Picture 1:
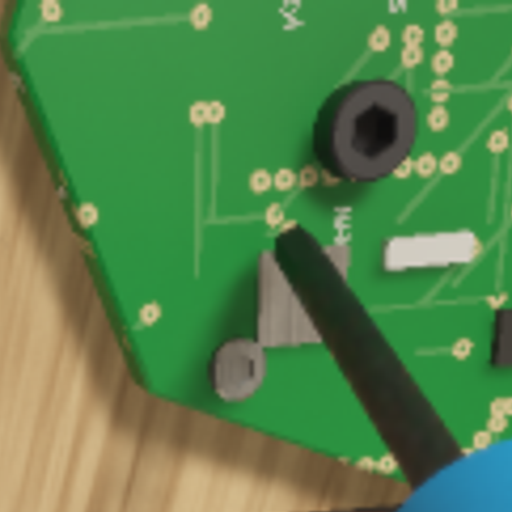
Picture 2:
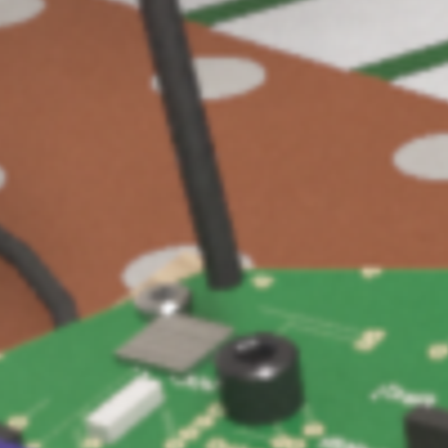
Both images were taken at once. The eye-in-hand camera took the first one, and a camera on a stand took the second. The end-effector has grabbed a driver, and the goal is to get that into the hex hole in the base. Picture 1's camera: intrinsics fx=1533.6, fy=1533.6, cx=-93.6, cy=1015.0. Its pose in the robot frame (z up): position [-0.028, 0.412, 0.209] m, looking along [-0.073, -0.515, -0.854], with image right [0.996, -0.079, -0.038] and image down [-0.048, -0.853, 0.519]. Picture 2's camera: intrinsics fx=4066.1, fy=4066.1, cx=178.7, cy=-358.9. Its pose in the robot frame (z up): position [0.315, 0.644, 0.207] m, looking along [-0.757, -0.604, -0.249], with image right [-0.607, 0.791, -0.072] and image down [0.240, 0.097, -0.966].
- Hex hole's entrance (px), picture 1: (374, 131)
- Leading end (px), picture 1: (292, 245)
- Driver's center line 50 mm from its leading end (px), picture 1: (413, 433)
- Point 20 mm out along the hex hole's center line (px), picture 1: (451, 135)
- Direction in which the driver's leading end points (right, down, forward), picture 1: [0.00, -0.67, 0.75]
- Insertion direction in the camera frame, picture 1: [-0.07, -0.51, 0.86]
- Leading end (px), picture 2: (227, 285)
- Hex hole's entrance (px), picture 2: (255, 352)
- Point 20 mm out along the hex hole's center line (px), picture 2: (229, 179)
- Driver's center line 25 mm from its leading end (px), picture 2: (172, 62)
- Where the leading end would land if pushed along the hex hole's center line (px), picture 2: (229, 297)
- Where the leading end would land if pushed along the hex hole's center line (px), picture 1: (288, 244)
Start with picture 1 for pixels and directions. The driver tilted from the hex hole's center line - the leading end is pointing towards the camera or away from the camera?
Away
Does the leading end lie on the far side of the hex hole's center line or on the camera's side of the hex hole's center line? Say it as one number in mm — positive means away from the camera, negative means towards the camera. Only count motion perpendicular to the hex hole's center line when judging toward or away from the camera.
-6.0
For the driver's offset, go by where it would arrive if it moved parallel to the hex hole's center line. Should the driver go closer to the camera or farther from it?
Farther
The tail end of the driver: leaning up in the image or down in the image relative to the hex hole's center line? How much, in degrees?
Down, 11.4°
